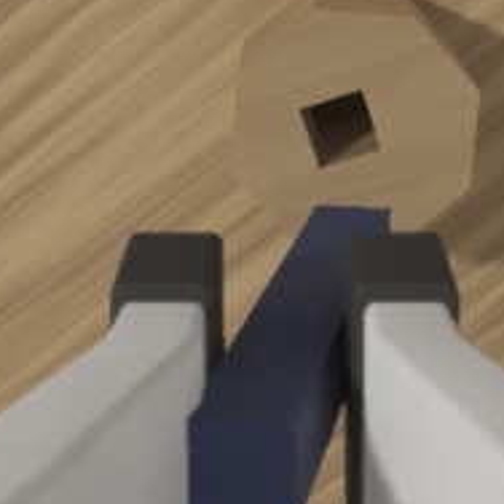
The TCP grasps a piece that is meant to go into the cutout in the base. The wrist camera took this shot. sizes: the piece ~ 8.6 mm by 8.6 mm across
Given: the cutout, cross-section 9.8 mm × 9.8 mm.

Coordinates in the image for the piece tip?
(353, 242)
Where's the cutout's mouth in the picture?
(341, 130)
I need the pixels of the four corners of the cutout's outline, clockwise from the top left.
(300, 110), (362, 90), (381, 150), (320, 169)
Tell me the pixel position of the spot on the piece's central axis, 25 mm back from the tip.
(320, 310)
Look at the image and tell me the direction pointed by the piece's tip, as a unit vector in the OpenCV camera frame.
[0.18, -0.20, 0.96]
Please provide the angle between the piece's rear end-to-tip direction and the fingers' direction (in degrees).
10
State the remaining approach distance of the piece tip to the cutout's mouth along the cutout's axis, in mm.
Unclear from nearly end-on: roughly 52 to 76 mm. A look from the side would settle it.
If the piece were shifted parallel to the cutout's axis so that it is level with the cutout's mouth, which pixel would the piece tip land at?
(337, 131)
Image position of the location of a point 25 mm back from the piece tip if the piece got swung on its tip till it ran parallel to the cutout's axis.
(364, 317)
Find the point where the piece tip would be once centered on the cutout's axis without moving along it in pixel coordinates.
(358, 240)
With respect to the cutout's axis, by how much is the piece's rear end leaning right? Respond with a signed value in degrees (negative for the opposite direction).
-10
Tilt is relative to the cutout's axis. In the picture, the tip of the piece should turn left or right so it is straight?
left
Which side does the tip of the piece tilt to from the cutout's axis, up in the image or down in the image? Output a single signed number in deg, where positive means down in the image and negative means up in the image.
1
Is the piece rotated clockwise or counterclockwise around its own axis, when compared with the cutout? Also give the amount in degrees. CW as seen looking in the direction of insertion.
18° clockwise
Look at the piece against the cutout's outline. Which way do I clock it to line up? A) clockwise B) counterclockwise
B
